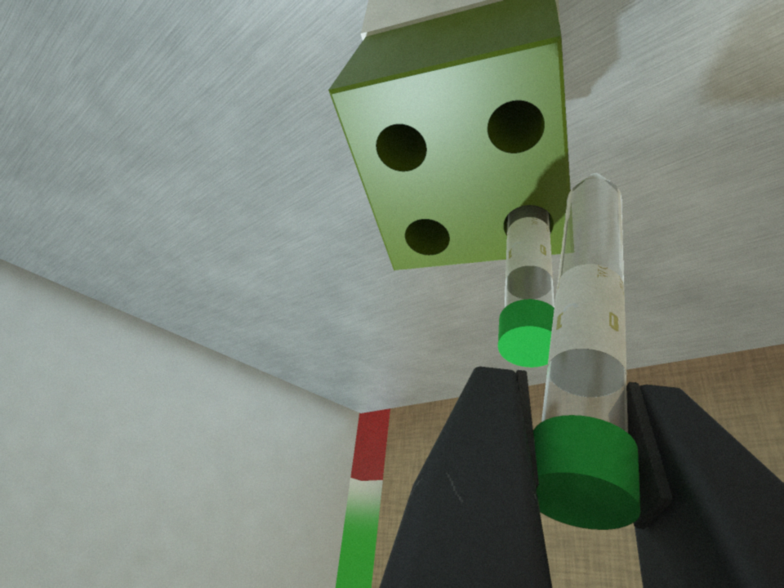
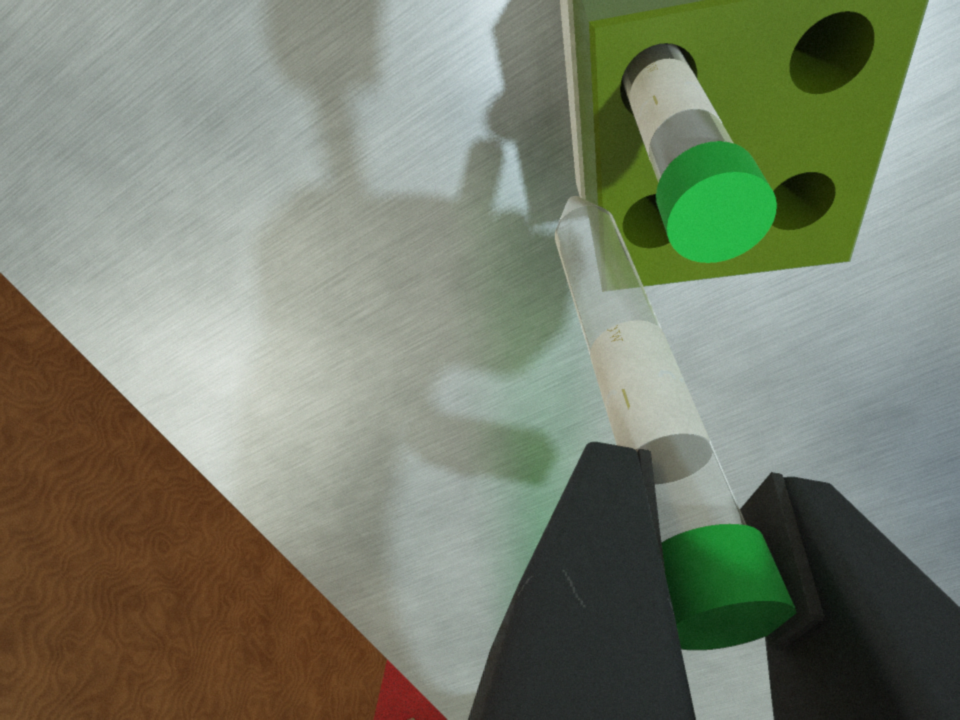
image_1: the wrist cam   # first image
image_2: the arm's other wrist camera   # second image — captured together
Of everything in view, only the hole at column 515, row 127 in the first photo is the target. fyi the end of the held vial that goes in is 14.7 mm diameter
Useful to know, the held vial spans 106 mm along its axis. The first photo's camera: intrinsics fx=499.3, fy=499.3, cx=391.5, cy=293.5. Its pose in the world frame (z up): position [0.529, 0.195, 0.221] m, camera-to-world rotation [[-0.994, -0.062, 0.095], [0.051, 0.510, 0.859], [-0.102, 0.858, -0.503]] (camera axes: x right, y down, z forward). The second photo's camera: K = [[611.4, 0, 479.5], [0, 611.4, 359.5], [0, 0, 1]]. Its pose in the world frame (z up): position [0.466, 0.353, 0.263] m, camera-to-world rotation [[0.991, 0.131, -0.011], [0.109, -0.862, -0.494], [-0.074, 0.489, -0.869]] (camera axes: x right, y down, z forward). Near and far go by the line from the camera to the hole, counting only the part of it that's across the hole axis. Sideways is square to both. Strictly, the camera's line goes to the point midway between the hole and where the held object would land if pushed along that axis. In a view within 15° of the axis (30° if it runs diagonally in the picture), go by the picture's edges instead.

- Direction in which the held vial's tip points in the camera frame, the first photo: [0.30, -0.66, 0.69]
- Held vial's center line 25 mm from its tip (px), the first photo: (592, 223)
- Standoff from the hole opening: 10 mm
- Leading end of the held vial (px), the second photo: (574, 202)
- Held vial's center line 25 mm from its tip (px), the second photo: (596, 262)
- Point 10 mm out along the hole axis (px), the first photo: (515, 142)
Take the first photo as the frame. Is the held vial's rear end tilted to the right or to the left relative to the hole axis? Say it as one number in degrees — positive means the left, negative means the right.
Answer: 6.5
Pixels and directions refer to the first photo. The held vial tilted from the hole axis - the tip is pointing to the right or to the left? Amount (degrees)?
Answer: 6.5° right
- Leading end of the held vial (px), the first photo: (594, 178)
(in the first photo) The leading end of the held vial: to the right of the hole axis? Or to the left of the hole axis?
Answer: Right
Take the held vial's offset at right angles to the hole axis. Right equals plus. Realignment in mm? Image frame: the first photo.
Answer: -22 mm
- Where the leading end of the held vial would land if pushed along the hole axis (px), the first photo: (591, 161)
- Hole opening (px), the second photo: (654, 221)
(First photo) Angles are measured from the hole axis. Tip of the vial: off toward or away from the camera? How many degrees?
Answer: Away, 2.5°
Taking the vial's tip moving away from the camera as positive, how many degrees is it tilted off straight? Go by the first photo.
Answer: 2.5°
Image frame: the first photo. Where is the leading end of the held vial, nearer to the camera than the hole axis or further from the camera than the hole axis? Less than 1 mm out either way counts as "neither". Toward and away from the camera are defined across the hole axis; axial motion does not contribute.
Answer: Further
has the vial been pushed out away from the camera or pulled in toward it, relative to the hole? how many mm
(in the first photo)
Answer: pushed out away from the camera, 16 mm
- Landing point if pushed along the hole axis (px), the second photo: (570, 181)
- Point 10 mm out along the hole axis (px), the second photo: (661, 242)
